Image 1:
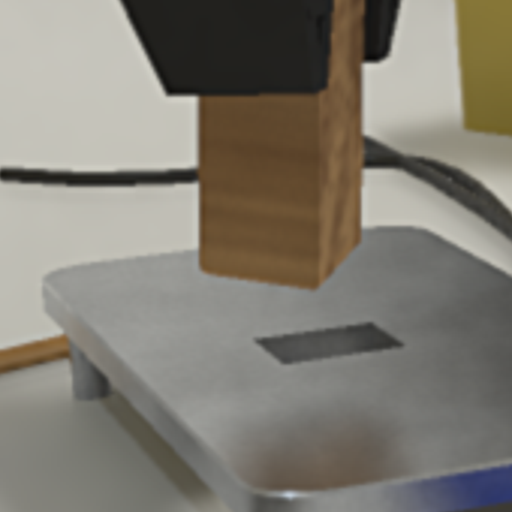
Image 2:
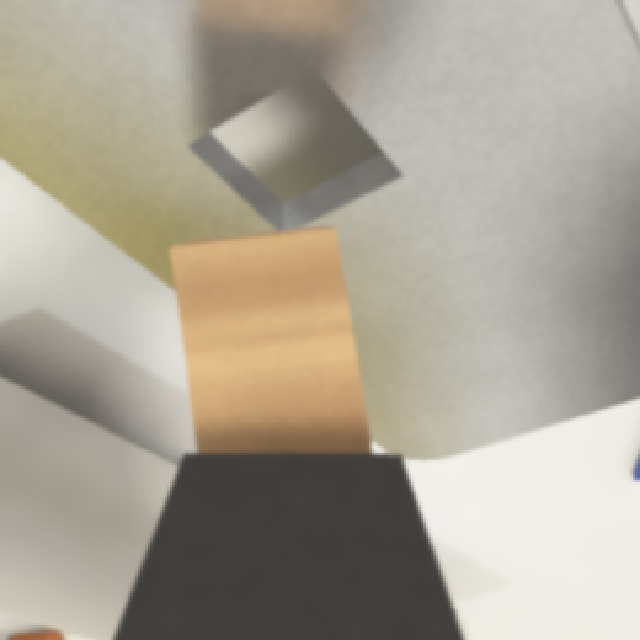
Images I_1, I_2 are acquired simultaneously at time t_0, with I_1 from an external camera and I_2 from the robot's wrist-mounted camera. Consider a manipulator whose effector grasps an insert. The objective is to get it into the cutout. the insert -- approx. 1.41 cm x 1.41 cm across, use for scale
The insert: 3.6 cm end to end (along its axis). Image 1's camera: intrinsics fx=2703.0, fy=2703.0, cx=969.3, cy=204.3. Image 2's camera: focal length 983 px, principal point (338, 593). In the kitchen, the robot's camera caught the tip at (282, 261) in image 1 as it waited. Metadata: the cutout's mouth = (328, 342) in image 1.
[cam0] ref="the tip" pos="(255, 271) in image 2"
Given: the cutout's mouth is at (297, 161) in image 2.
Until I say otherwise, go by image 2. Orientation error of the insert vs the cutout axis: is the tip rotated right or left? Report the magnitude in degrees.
9 degrees left
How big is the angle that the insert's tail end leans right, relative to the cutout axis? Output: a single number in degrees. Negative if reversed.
+9
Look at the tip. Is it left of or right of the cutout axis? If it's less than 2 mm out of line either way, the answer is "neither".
left
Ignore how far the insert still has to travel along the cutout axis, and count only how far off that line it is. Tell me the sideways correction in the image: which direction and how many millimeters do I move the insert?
Right, 3.7 mm
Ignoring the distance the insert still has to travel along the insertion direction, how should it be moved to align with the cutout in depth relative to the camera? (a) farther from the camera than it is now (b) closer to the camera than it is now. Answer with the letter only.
b
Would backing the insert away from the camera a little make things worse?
Yes
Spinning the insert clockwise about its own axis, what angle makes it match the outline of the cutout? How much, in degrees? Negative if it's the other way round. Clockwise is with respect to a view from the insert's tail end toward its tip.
-36
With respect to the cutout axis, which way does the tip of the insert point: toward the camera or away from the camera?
toward
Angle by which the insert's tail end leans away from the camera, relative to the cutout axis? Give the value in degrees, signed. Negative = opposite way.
+10
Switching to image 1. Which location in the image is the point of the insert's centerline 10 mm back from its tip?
(281, 182)
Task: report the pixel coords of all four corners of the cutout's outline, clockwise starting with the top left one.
(252, 339), (371, 322), (406, 346), (283, 364)
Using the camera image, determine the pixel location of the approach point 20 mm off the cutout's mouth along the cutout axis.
(315, 175)
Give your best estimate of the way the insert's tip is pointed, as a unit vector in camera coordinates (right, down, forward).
[-0.09, 0.92, 0.38]
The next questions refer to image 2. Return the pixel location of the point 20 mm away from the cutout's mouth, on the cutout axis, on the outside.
(295, 343)
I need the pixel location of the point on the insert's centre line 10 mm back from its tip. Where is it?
(270, 373)
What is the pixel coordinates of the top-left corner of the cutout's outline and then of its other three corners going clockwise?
(186, 145), (315, 69), (404, 176), (282, 236)
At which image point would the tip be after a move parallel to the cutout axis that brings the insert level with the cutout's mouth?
(257, 181)
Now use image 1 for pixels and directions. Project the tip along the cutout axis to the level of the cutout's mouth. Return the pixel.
(289, 348)
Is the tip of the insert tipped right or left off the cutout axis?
left
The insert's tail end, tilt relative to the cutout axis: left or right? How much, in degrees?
4 degrees right
